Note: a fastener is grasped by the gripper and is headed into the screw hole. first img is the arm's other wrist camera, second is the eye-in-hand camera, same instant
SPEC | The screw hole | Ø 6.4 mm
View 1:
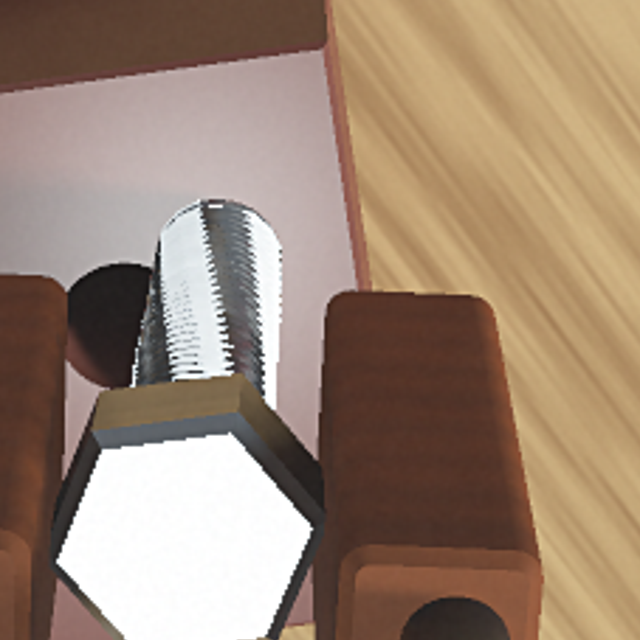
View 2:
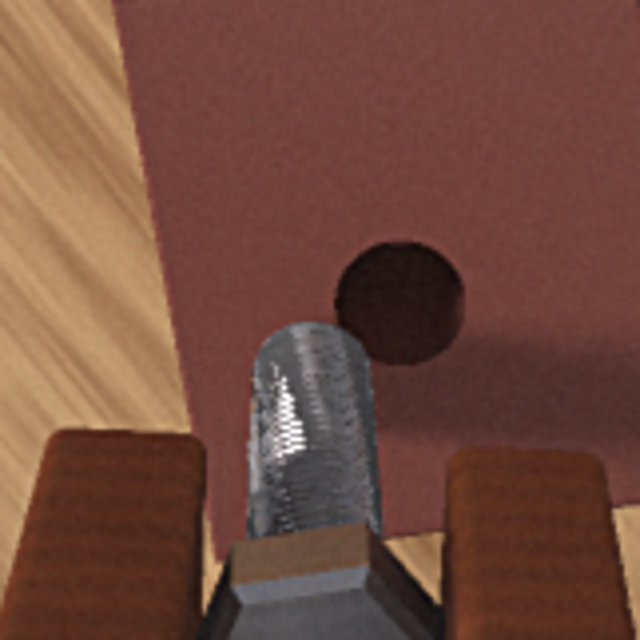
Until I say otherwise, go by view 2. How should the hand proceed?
Shift the fastener 4.3 mm right and 3.7 mm closer to the camera. Then push it straight in.
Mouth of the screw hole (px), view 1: (125, 327)
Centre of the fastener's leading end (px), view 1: (219, 258)
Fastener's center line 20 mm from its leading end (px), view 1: (201, 407)
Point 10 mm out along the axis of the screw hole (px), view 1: (118, 408)
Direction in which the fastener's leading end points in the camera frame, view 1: [-0.02, -0.37, 0.93]
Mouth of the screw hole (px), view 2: (400, 303)
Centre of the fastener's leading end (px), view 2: (311, 374)
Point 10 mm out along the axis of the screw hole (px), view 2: (401, 370)
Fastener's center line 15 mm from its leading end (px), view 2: (314, 493)
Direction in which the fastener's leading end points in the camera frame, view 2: [-0.07, -0.44, 0.90]
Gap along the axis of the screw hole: 0.3 mm
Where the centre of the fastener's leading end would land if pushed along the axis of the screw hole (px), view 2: (311, 372)
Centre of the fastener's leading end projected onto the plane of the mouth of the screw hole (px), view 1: (219, 256)
